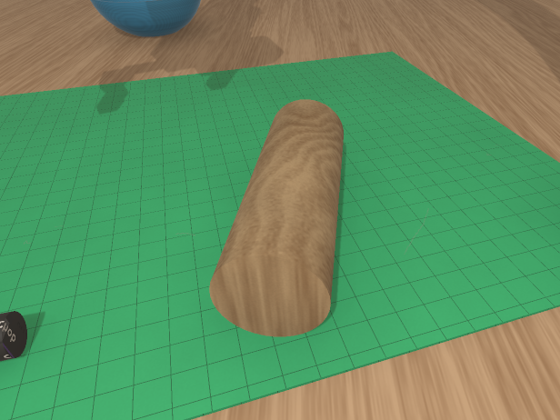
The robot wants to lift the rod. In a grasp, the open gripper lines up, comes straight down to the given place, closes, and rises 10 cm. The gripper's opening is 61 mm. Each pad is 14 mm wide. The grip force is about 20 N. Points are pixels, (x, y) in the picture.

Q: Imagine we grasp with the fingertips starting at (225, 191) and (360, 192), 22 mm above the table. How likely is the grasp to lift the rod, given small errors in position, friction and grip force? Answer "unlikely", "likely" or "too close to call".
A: likely
